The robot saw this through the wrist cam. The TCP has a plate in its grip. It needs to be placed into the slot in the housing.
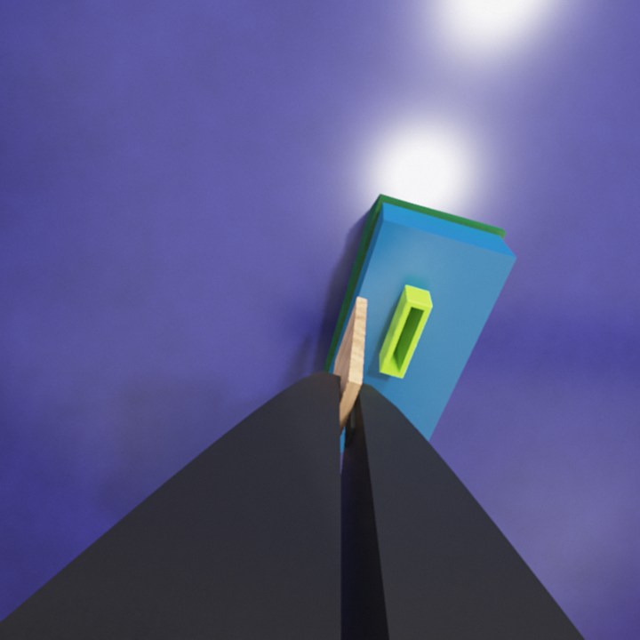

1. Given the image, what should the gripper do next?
Move the plate 19 mm right and 8 mm away from the camera. Then slide it straight in.

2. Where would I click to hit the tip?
[350, 330]

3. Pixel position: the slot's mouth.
[404, 341]

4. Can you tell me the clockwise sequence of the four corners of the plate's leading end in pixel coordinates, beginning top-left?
[357, 296], [366, 299], [344, 362], [335, 359]

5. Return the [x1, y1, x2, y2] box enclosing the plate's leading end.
[335, 296, 366, 362]

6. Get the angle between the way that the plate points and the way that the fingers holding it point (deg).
9°

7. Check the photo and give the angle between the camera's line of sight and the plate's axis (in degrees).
29°

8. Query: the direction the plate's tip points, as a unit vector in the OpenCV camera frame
[0.11, -0.43, 0.90]

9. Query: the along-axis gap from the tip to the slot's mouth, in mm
8 mm

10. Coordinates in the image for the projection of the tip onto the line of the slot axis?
[406, 353]

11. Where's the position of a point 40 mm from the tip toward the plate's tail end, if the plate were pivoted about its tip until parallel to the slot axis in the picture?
[341, 404]

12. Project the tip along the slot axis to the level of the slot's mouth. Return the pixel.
[352, 319]
